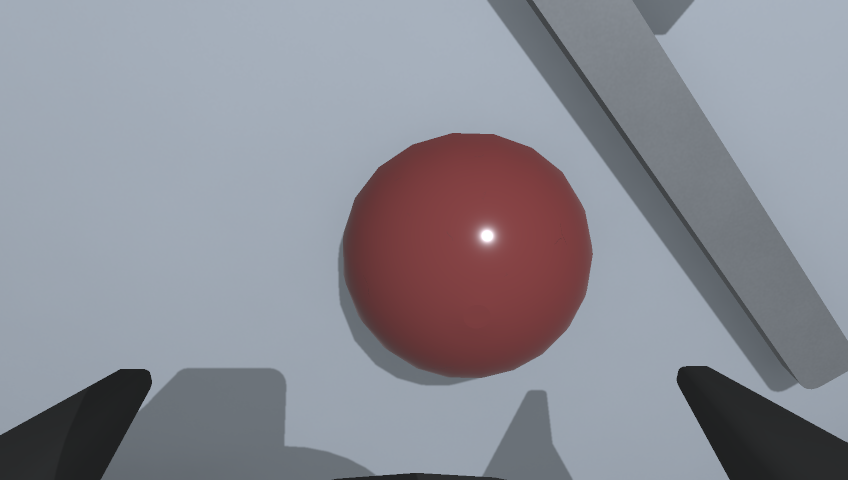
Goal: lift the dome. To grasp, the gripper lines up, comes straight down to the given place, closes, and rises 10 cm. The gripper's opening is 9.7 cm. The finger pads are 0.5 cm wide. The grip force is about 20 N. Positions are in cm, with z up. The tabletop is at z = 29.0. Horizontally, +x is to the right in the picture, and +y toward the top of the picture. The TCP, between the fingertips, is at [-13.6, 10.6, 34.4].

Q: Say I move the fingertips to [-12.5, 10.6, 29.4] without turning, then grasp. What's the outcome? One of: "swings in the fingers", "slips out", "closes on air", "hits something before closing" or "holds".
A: holds

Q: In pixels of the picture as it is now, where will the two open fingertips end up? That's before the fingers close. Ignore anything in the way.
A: [271, 259] and [642, 258]

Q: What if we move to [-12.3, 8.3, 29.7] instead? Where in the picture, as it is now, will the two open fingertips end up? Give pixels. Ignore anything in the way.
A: [285, 343] and [640, 341]
